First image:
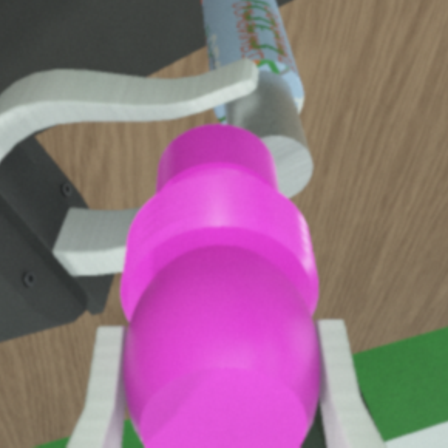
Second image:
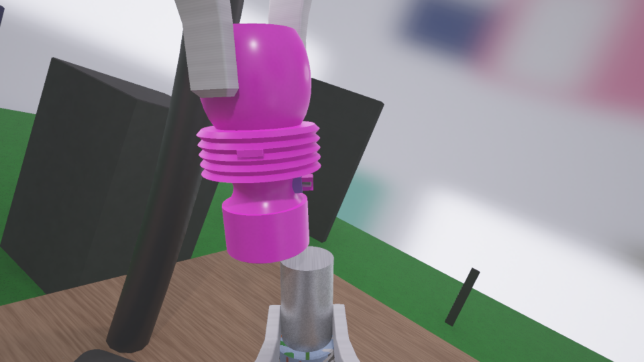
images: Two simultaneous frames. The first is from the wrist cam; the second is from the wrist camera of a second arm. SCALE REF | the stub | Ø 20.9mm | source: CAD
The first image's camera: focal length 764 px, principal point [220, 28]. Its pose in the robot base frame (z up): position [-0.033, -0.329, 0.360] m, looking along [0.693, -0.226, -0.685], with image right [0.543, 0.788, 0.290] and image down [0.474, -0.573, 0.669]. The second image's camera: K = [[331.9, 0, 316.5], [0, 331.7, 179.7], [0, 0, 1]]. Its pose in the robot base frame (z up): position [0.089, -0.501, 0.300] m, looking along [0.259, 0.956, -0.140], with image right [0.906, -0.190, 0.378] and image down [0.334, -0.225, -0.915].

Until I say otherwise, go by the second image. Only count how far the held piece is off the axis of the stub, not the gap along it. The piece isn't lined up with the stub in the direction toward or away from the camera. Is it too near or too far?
Too near

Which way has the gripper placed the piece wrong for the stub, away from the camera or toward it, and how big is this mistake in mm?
Toward the camera, 9 mm.

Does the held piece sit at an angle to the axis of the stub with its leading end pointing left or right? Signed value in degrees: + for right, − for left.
3

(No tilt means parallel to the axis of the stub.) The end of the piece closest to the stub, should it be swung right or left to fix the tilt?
It should be swung left.

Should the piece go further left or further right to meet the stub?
right

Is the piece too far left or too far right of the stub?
left

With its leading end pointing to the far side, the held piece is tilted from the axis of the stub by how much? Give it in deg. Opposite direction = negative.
1
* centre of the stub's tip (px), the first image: [272, 169]
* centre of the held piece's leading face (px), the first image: [216, 173]
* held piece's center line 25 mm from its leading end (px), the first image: [218, 243]
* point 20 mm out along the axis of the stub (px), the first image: [283, 221]
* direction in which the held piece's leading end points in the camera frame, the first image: [-0.02, -0.42, 0.91]
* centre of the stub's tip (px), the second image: [306, 257]
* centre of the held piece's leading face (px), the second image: [268, 243]
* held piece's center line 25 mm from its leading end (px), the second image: [263, 174]
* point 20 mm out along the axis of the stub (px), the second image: [306, 208]
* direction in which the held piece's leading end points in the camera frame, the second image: [0.04, 0.97, 0.25]
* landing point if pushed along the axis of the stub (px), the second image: [269, 270]
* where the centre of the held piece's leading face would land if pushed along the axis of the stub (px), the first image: [214, 149]

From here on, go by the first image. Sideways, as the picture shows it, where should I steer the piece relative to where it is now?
Further right

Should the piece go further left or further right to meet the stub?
right

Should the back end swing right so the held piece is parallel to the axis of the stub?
yes

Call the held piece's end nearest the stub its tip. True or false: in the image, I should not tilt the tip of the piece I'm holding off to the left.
False
